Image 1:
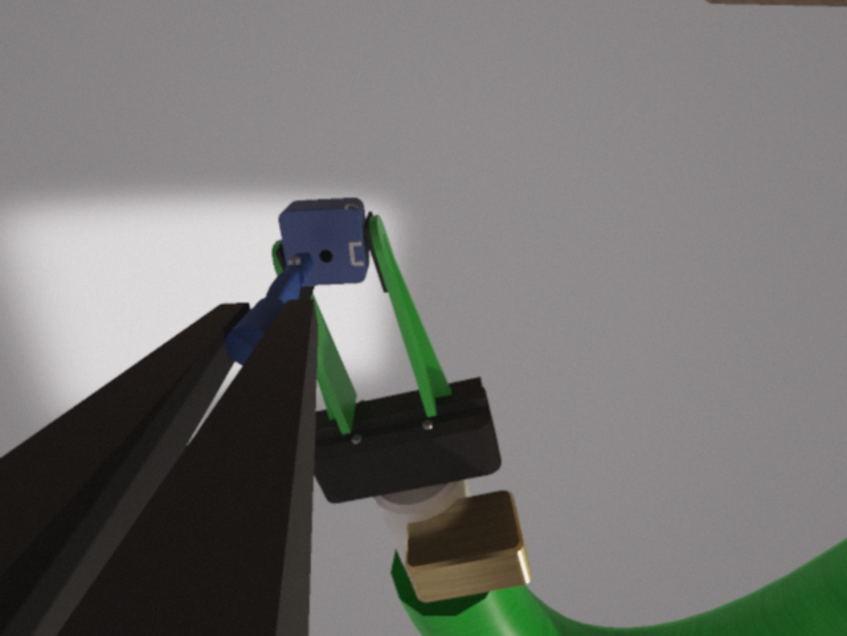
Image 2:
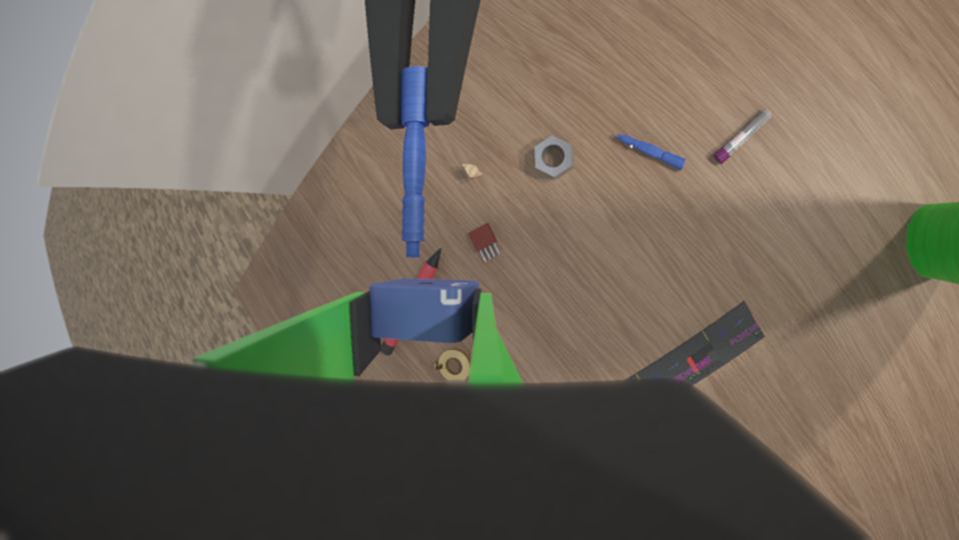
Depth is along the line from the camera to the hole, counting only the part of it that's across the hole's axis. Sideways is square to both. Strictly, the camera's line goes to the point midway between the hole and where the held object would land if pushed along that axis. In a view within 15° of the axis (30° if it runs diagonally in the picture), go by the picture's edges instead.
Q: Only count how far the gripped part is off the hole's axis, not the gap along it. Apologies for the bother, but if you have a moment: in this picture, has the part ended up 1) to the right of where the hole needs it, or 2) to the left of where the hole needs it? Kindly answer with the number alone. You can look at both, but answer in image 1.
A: 2
